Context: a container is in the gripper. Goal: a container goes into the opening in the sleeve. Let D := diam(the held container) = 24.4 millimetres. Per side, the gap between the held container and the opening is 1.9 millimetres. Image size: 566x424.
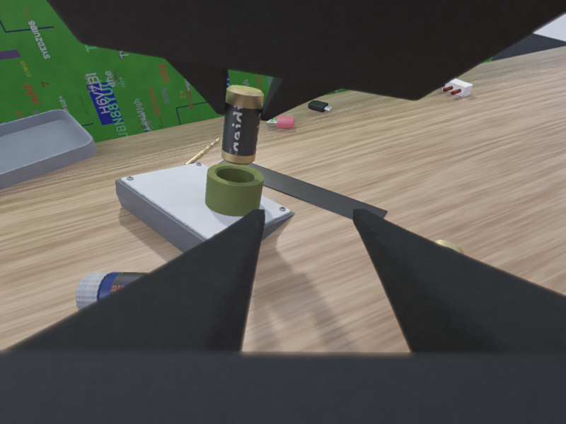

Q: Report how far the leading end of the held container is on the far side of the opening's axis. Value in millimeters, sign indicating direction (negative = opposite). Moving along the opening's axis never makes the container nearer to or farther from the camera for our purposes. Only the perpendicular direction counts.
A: -1.0
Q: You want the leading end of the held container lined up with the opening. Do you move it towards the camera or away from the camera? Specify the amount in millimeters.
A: 1.0 mm away
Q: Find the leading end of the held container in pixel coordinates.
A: (237, 159)
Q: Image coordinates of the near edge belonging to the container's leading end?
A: (237, 164)
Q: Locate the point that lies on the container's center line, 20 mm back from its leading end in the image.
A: (240, 132)
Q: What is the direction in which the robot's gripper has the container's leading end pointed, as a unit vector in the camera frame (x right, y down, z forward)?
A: [-0.17, 0.87, 0.46]
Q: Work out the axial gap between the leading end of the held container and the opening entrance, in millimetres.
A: 11.3
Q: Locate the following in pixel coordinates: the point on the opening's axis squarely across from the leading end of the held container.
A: (237, 159)
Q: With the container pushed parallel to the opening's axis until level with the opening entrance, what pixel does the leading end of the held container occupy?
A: (236, 174)
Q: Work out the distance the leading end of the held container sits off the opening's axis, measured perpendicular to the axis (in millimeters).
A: 1.0
